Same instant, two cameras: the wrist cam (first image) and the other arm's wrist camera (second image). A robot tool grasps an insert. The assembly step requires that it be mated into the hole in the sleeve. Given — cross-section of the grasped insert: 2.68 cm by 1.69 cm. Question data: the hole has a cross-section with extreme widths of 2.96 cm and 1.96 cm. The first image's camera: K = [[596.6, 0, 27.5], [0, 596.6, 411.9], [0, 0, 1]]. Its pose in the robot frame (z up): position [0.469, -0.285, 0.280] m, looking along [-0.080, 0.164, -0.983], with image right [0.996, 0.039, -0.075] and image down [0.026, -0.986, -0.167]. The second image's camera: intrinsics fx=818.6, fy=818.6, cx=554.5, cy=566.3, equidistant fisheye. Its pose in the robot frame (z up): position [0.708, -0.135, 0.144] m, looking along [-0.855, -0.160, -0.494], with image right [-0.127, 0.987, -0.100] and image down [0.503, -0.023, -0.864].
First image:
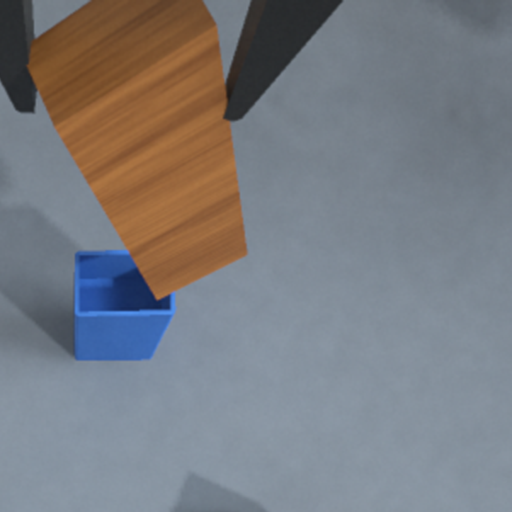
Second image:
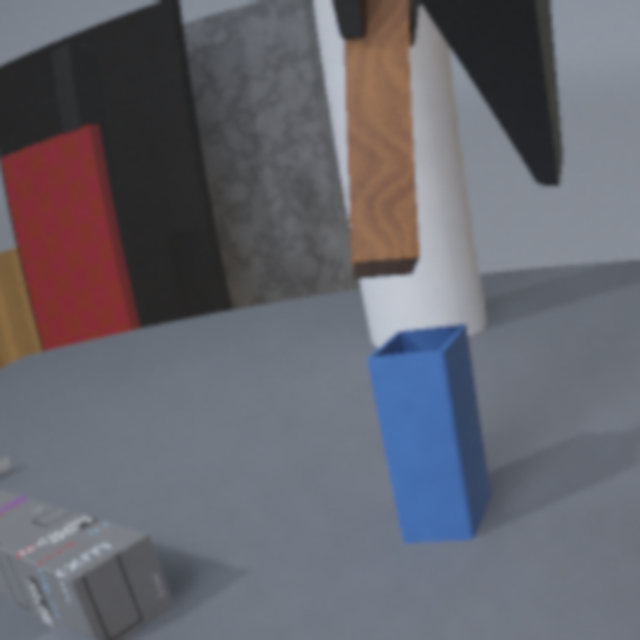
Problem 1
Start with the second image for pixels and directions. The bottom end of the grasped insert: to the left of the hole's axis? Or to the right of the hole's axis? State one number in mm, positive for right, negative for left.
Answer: -6
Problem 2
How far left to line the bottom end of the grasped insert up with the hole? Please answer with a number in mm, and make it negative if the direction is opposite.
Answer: -6
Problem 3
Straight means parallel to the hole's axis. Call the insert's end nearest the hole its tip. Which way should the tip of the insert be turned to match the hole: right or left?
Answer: Right
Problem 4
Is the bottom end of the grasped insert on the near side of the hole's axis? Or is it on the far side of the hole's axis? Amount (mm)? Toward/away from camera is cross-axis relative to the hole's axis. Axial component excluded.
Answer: 15 mm to the near side
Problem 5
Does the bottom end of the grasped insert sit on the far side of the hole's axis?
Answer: No
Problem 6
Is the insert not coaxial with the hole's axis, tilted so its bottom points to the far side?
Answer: No
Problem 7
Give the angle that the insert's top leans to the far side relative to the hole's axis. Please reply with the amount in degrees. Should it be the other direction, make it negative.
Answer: 18
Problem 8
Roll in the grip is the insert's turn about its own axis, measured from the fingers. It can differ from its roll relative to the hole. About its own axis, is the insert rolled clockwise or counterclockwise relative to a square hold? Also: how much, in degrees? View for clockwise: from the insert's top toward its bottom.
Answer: 27° counterclockwise
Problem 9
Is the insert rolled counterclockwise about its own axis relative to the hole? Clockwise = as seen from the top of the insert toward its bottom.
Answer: Yes
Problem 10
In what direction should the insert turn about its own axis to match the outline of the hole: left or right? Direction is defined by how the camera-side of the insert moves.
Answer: Left
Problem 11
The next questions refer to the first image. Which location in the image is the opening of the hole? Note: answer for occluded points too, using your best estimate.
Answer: [124, 282]
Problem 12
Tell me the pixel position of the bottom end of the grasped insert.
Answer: [189, 253]
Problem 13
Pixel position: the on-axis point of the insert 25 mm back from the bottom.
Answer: [174, 213]
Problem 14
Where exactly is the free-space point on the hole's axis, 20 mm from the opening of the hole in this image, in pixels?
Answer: [130, 256]
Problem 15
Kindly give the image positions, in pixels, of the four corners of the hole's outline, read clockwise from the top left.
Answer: [78, 255], [169, 253], [171, 310], [79, 311]
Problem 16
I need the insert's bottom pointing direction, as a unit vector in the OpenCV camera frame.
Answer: [0.39, 0.15, 0.91]
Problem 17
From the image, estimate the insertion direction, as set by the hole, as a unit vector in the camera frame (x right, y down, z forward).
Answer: [0.07, 0.17, 0.98]
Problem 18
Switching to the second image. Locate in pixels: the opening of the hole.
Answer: [418, 340]
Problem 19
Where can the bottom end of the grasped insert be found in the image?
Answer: [385, 268]
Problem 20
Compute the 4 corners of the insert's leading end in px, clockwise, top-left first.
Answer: [353, 261], [420, 256], [413, 275], [353, 280]
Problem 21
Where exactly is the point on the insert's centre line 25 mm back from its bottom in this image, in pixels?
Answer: [379, 180]
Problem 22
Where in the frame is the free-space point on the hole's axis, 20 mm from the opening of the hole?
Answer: [408, 273]
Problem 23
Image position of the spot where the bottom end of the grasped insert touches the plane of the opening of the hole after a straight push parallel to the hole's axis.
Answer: [399, 355]
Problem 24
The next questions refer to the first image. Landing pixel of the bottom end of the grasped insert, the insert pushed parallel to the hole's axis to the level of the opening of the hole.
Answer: [174, 285]
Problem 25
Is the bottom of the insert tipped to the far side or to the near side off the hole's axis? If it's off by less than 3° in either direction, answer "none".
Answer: Far side
